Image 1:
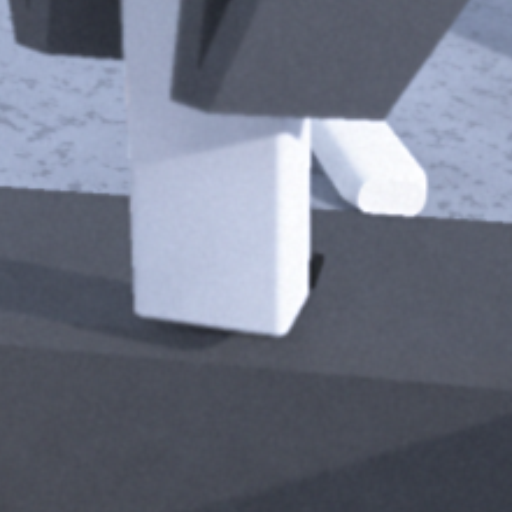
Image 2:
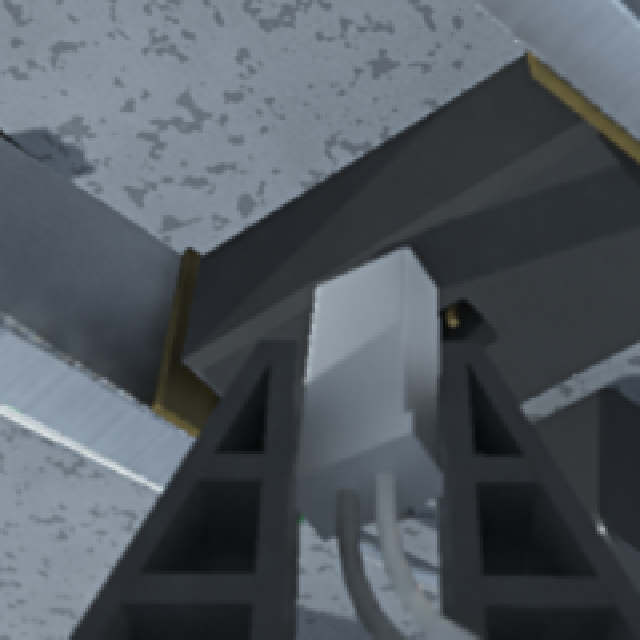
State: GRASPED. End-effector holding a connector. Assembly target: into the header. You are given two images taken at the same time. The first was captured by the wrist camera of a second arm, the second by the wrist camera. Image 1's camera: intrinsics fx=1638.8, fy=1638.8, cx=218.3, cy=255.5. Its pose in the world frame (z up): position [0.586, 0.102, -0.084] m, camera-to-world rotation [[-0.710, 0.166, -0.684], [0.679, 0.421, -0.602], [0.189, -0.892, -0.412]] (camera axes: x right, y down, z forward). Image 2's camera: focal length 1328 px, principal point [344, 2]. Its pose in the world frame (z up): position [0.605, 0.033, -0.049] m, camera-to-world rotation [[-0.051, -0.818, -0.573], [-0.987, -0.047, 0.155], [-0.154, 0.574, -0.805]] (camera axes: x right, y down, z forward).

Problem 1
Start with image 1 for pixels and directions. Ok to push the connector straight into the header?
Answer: No. Swing the connector's tail end 4 degrees farther from the camera, pivoting on its tip. Turn it 7 degrees counterclockwise, as seen from its tail end. Move the connector 0.0015 m right and 0.0089 m farther from the camera. Then slide it straight in.
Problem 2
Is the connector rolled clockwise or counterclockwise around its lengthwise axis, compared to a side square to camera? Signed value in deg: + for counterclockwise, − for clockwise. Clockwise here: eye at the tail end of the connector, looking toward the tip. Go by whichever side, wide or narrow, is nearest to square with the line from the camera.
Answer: -18
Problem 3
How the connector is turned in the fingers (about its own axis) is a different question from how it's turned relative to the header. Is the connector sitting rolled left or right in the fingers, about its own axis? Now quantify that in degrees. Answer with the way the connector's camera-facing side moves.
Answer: right, 30 degrees
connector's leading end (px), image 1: [221, 305]
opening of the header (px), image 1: [247, 266]
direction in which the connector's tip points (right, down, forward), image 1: [0.01, 0.89, 0.46]
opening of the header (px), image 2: [440, 341]
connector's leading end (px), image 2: [377, 288]
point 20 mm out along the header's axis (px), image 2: [452, 527]
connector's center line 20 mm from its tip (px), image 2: [367, 462]
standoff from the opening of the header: 0.0015 m
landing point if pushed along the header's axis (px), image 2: [377, 277]
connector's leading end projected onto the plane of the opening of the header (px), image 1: [222, 329]
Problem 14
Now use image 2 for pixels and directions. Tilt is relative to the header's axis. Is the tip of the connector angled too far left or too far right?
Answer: Too far right
